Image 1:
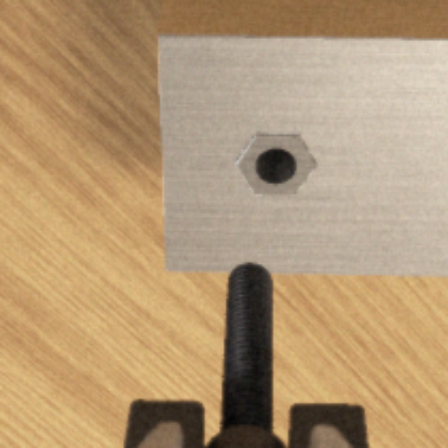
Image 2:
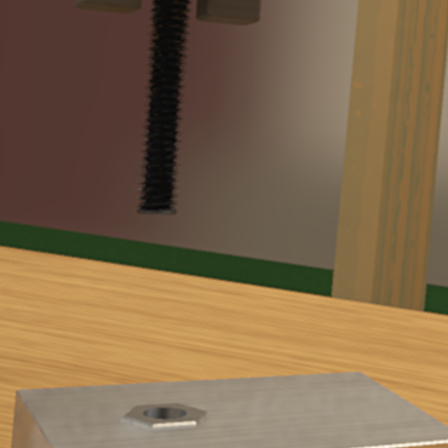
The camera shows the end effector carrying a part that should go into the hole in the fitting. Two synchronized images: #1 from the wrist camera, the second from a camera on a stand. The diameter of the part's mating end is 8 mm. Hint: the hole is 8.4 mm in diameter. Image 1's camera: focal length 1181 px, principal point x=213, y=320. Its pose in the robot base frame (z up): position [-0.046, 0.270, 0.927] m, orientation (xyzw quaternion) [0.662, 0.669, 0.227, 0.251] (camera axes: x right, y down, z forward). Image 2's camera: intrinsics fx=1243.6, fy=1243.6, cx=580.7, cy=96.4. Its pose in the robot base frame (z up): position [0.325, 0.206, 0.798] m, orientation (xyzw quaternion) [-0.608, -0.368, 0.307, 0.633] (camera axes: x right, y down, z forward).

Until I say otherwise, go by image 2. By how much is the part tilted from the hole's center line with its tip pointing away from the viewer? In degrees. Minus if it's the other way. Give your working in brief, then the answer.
If it were straight, the part would be seen about 83° from end-on
It's seen about 86° from end-on
Its back end leans 86 - 83 = 3° away from the viewer, so its tip points toward the viewer
Answer: -3

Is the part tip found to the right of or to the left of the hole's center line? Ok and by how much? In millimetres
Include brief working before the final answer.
Tip at x=156, y=213, hole at x=165, y=413
Gap along the axis ≈ 39.0 mm
Pushed straight in, it lands at x=138, y=413
Its miss has a component of 26.3 px to the left
Scale that way ≈ 5.4 px/mm
Offset = 26.3 / 5.4 = 4.9 mm
Answer: 4.9 mm left

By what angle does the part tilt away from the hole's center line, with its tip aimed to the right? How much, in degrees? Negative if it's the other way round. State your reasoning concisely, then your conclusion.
Tip at x=156, y=213
30 mm back along its center line: x=167, y=59
If it were straight, that would be at x=170, y=59
The difference has a component of 3.1 px to the left
At about 5.42 px/mm, that's 3.1 / 5.42 = 0.6 mm
Its back end leans asin(0.6 / 30) = 1° that way, so its tip points to the right
Answer: 1
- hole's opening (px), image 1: x=275, y=166
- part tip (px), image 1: x=250, y=280
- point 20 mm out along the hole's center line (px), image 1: x=276, y=223
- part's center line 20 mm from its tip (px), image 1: x=248, y=350
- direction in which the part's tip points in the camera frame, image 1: [0.04, -0.59, 0.81]
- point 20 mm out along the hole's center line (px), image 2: x=174, y=311
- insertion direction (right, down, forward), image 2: [-0.09, 1.00, 0.01]
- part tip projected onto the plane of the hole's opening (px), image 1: x=252, y=160

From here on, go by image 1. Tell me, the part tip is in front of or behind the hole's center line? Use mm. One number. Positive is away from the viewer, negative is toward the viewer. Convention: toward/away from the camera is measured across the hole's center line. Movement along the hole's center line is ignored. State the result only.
-1.3

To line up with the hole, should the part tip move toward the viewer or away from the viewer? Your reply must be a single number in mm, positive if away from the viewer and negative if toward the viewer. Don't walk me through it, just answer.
1.3
